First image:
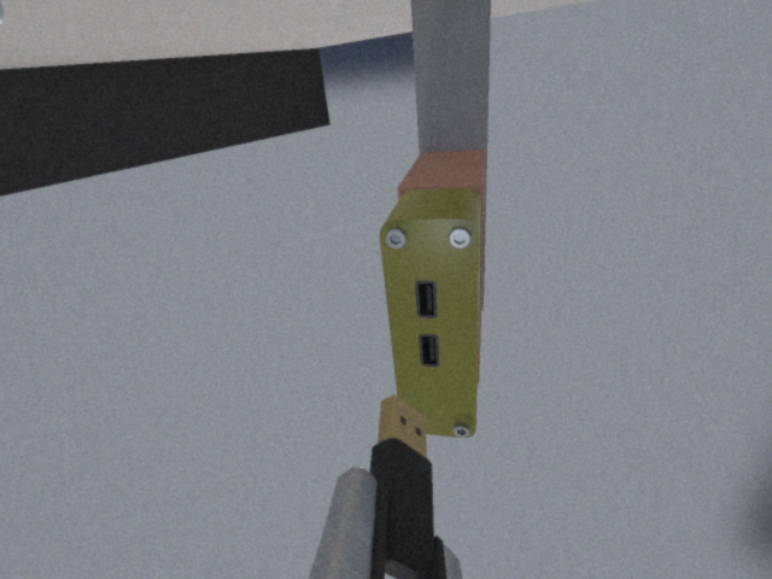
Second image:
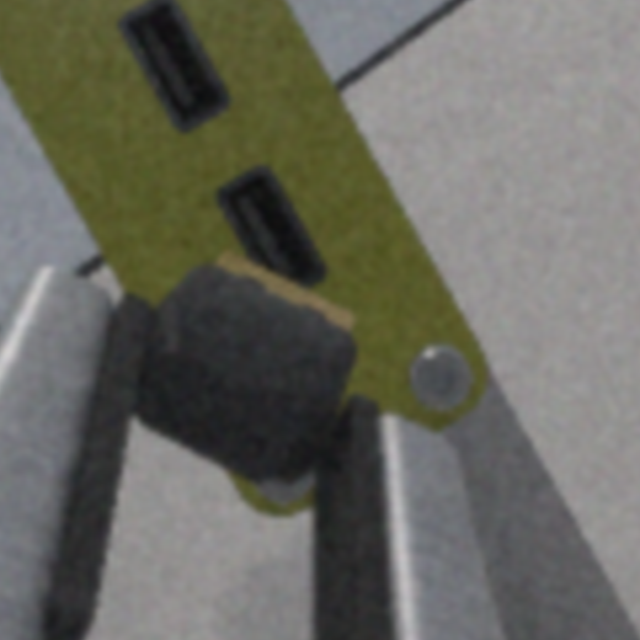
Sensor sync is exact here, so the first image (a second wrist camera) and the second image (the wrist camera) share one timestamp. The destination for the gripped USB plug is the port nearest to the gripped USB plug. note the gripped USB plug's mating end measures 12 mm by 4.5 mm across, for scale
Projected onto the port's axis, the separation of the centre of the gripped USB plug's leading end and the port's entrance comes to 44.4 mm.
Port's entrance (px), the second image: [271, 233]
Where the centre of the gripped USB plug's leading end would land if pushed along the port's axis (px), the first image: [427, 311]
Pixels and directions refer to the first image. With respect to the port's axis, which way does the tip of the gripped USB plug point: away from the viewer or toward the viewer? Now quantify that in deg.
6.1° toward
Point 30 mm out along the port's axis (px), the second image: [294, 307]
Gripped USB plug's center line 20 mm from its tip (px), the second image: [246, 364]
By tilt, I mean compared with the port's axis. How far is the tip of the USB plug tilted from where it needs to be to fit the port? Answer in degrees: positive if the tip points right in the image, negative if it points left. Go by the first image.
-9.7°
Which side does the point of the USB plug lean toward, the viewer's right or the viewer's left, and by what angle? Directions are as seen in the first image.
The viewer's left, 9.7°
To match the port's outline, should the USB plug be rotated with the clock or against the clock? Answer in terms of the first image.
with
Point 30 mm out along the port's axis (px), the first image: [411, 357]
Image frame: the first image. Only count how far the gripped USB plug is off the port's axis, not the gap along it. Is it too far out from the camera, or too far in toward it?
Too far out from the camera, 4.3 mm.
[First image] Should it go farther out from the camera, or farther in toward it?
Farther in toward the camera, 4.3 mm.
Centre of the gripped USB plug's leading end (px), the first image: [404, 409]
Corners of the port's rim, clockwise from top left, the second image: [223, 195], [263, 172], [319, 271], [280, 294]
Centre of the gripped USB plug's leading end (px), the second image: [279, 307]
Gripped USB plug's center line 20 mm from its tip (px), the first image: [401, 491]
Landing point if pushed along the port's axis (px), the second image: [249, 198]
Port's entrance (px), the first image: [426, 299]
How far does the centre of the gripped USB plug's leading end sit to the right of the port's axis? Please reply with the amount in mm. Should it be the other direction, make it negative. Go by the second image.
-2.4
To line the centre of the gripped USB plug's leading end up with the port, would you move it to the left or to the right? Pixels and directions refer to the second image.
Right
